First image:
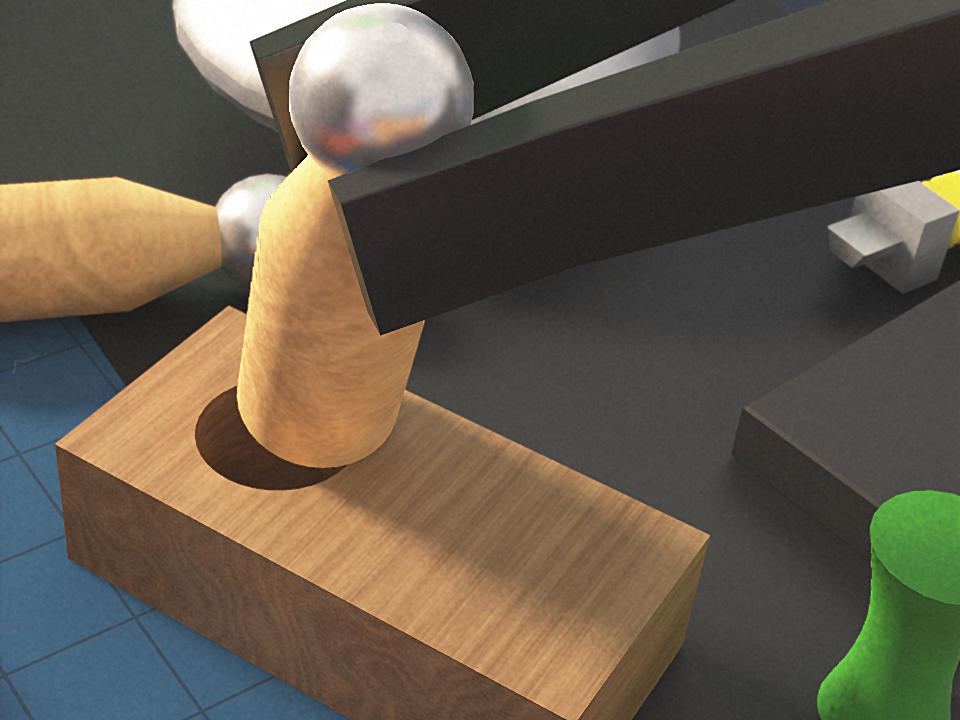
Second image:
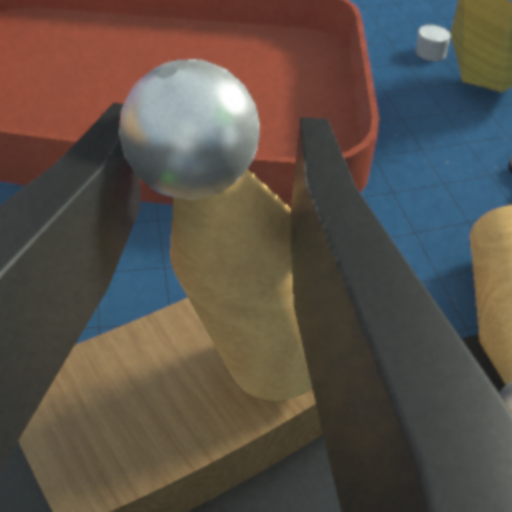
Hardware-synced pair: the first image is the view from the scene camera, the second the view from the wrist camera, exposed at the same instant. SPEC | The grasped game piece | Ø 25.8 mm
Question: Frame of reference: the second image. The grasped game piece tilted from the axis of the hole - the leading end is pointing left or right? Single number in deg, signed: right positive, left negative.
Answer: 17
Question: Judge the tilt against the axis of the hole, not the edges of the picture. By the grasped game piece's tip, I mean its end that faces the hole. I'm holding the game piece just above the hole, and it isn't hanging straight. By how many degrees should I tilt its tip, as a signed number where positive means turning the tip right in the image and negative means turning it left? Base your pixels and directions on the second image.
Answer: -17°
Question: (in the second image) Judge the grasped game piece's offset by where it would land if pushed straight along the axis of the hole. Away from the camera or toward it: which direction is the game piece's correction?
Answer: Away from the camera.
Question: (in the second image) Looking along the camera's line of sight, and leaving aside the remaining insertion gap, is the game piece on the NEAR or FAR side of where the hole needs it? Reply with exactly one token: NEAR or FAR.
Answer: NEAR
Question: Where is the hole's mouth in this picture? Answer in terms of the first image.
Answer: (278, 432)
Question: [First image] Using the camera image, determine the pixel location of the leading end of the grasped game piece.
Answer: (318, 399)
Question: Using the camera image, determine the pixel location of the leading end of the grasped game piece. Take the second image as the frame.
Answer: (282, 355)
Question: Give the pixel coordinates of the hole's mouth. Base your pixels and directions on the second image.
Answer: (274, 338)
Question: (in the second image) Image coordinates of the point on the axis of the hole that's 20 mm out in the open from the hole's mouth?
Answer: (280, 291)
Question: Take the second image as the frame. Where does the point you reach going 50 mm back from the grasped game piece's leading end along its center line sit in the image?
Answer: (223, 215)
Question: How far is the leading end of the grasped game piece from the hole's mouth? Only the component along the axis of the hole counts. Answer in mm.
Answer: 3.7 mm
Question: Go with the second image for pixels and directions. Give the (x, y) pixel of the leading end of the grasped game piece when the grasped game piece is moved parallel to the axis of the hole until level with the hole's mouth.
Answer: (281, 362)
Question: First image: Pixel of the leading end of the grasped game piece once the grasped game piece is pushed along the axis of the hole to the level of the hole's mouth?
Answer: (317, 416)
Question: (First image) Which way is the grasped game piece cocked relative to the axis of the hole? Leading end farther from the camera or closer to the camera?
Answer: farther
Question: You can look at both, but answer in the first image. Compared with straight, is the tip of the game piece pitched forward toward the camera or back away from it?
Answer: The tip is pitched back away from the camera.
